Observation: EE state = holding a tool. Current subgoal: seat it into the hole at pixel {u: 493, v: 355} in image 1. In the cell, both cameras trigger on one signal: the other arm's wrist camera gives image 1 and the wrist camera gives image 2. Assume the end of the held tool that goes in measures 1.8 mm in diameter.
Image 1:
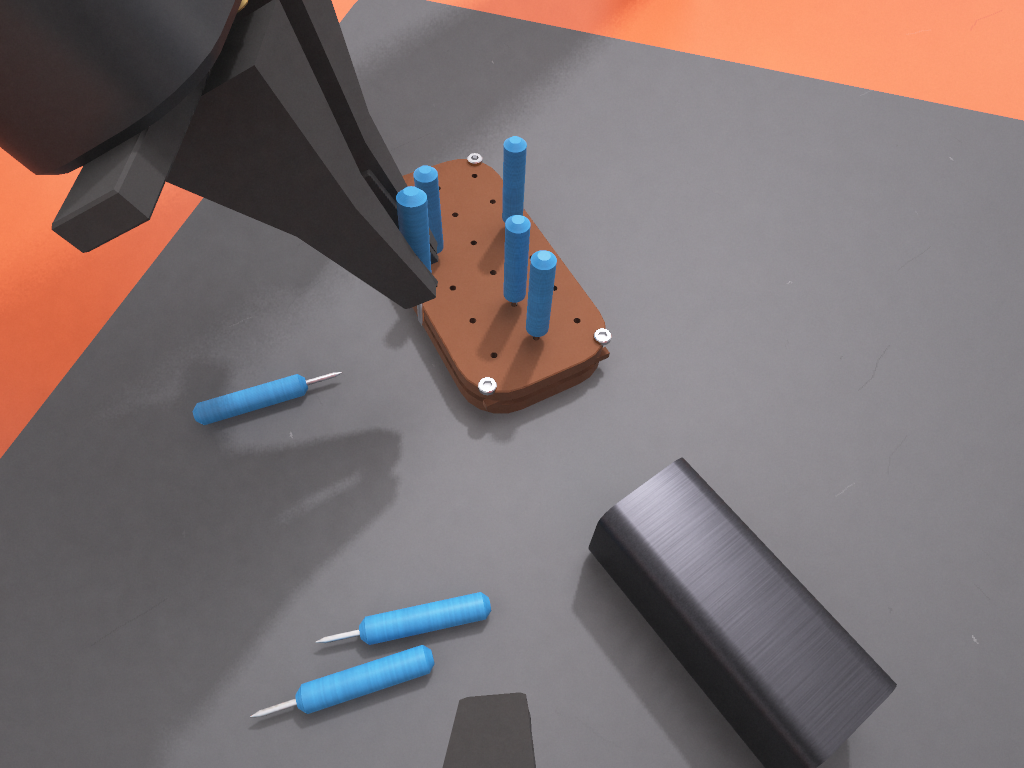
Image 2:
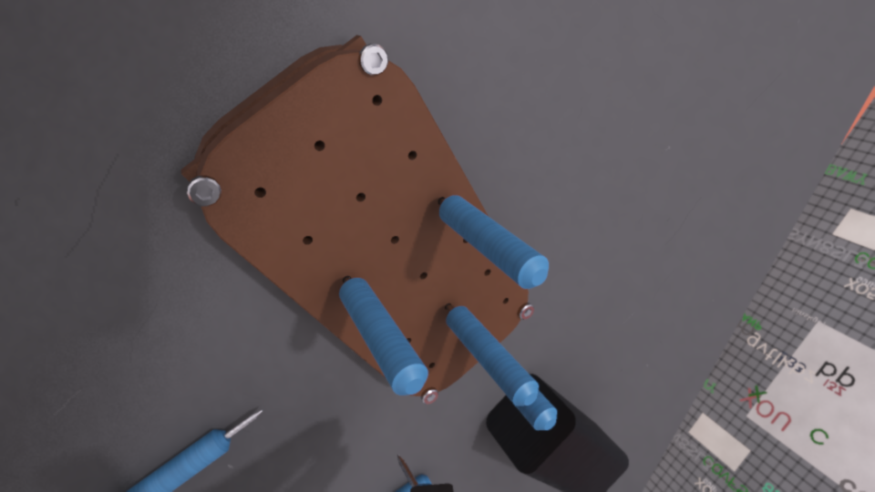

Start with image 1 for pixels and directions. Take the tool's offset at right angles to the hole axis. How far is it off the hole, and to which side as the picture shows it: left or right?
23 mm to the left
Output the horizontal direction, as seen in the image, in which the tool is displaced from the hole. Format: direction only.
left
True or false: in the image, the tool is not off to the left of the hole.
False
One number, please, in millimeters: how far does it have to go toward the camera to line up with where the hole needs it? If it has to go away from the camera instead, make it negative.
-2 mm
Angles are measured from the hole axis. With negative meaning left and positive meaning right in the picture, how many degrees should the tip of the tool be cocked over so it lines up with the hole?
2°
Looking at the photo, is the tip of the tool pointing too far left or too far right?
It's pointing too far left.
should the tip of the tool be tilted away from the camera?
yes
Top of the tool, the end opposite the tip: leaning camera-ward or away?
Away
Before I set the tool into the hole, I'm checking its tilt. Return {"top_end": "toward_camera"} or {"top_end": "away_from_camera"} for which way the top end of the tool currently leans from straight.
{"top_end": "away_from_camera"}
